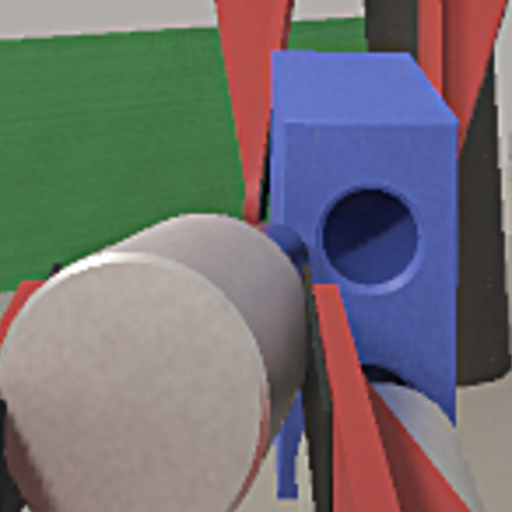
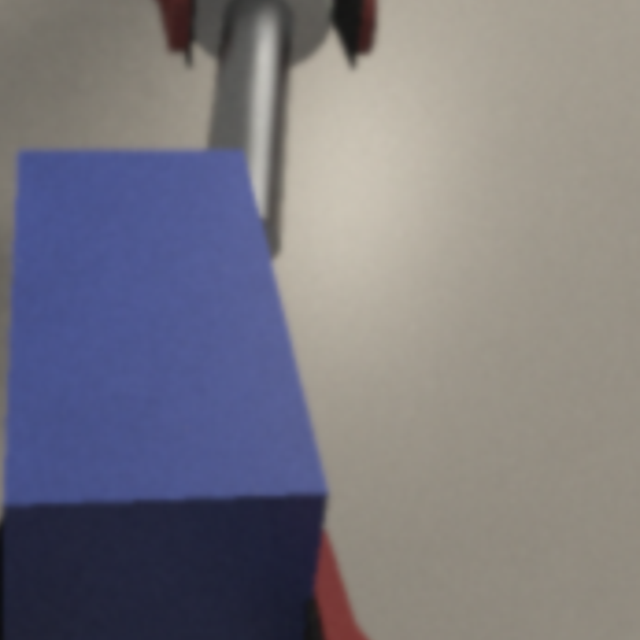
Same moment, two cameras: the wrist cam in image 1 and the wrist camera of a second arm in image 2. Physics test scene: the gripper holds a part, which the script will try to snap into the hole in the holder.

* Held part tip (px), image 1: (270, 263)
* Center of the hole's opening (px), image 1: (371, 239)
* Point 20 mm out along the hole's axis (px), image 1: (392, 306)
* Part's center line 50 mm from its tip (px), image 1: (175, 356)
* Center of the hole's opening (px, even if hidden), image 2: (124, 269)
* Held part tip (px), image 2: (238, 242)
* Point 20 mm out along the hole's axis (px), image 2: (115, 161)
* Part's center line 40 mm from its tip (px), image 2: (259, 12)
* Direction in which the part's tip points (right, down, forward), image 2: [-0.08, 0.63, -0.77]
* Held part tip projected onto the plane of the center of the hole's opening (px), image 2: (245, 275)
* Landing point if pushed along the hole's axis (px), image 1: (269, 246)

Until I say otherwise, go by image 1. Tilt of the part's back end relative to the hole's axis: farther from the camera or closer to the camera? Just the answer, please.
Closer

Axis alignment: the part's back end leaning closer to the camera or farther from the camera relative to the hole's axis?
Closer

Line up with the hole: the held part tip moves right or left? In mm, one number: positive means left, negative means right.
-12.1

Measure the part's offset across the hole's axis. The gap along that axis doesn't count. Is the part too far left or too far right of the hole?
left

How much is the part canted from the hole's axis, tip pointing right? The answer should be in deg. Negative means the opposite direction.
7

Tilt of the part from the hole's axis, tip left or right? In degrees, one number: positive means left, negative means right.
-7

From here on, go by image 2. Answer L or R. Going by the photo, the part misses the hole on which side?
R

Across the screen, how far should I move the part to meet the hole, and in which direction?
11.9 mm to the left
